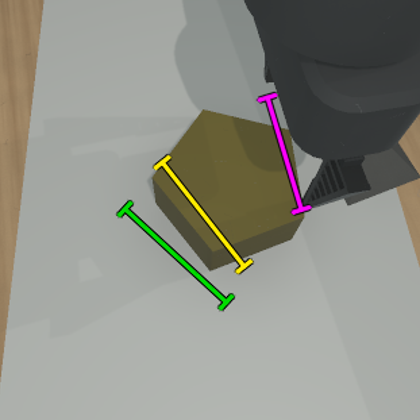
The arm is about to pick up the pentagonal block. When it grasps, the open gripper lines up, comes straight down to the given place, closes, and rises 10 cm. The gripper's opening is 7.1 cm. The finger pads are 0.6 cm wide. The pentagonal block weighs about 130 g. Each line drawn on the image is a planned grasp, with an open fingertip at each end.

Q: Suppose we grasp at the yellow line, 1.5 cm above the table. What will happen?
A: It's held firmly, and lifts cleanly.
